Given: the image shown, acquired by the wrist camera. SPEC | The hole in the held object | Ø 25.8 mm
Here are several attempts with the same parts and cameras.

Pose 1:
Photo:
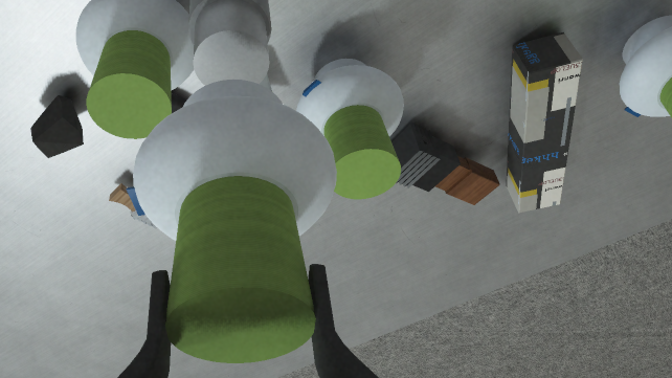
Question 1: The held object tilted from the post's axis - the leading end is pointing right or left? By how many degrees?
0 deg

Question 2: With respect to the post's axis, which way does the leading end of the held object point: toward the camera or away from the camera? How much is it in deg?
0 deg

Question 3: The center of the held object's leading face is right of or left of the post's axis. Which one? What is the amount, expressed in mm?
0 mm

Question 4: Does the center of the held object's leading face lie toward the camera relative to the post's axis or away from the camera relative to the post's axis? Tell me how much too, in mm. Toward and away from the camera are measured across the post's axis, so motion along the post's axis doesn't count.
0 mm
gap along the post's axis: 29 mm

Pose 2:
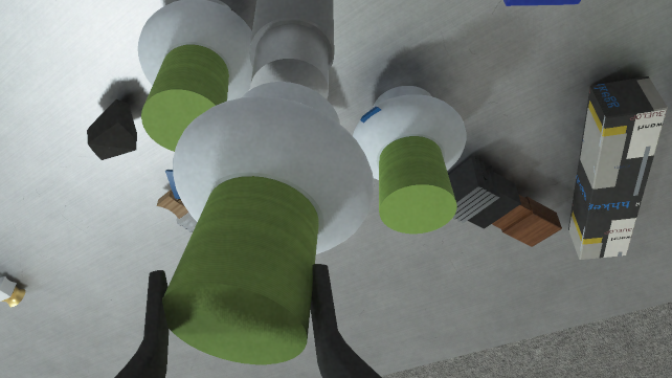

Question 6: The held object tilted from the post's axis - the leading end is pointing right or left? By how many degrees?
right, 8 deg

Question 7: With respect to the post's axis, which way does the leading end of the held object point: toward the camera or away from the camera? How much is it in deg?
0 deg

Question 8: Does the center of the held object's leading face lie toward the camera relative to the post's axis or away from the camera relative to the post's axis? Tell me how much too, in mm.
toward, 3 mm
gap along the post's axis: 20 mm

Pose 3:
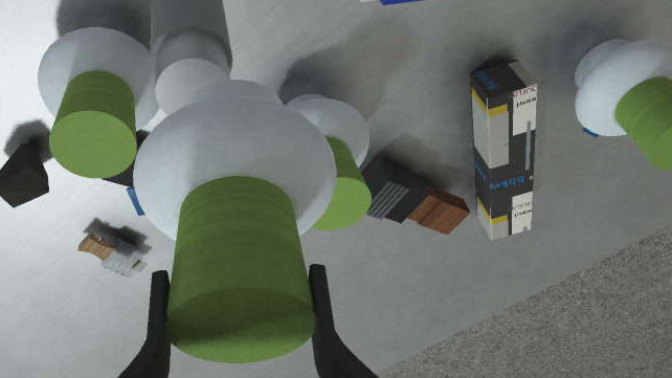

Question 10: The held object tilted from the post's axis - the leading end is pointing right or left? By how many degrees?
right, 4 deg

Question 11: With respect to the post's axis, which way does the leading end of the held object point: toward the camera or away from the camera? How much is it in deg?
toward, 6 deg

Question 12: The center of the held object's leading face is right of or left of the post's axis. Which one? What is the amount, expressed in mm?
right, 11 mm

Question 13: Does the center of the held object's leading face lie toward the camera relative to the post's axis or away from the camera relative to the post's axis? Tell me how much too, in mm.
toward, 3 mm
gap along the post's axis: 24 mm

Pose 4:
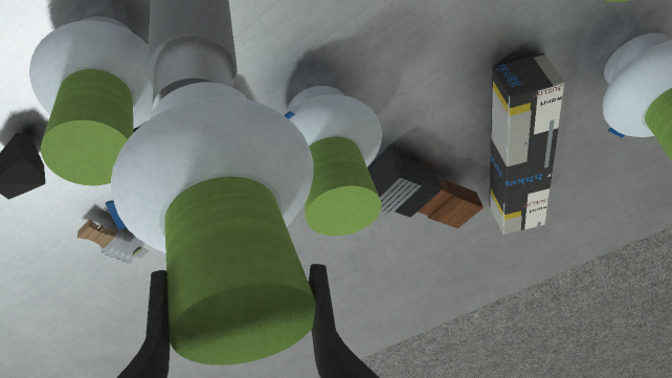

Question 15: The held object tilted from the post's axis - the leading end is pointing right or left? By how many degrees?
left, 6 deg

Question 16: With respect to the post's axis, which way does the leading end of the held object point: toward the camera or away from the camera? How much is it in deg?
away, 1 deg

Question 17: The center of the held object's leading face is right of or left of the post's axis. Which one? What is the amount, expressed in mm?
right, 2 mm

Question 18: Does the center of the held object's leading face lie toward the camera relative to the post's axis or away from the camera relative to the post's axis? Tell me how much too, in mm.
0 mm
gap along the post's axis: 7 mm

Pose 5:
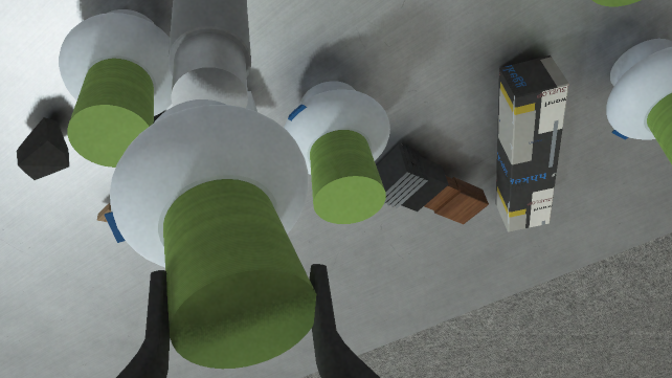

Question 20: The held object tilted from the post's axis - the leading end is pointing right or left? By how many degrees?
left, 9 deg

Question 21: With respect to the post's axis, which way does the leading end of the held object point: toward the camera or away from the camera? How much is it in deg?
away, 8 deg

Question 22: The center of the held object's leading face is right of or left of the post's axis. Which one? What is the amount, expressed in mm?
left, 3 mm

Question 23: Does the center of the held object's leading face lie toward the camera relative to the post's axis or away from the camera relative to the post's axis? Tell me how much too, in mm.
0 mm
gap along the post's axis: 22 mm

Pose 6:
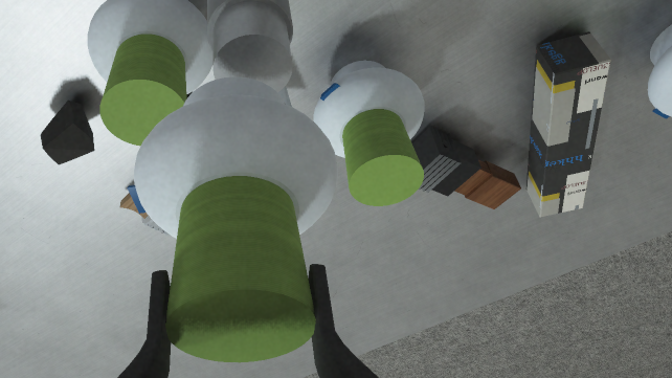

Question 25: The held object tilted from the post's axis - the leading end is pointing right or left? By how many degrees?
0 deg

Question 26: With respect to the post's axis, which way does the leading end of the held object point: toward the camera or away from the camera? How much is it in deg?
toward, 1 deg

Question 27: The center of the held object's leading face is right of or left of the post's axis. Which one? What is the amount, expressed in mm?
left, 6 mm

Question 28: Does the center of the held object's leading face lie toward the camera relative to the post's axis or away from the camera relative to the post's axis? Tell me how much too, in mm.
away, 3 mm
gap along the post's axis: 21 mm

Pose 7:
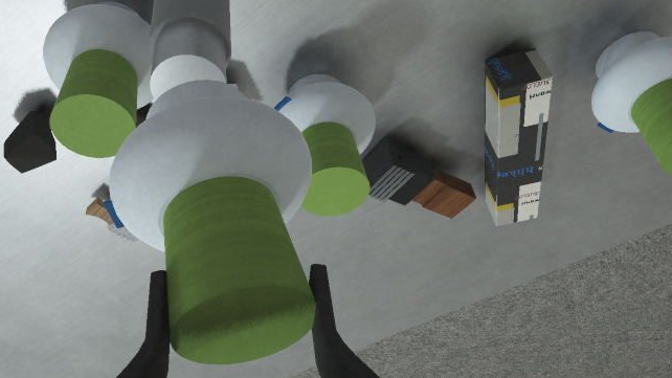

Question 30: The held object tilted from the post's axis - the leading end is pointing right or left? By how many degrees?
left, 9 deg

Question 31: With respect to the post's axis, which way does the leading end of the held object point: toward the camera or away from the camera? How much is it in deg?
0 deg

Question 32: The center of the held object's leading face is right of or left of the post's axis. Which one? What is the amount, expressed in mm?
right, 4 mm

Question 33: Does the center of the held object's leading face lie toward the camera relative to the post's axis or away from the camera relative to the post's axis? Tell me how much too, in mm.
toward, 6 mm
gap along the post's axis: 25 mm
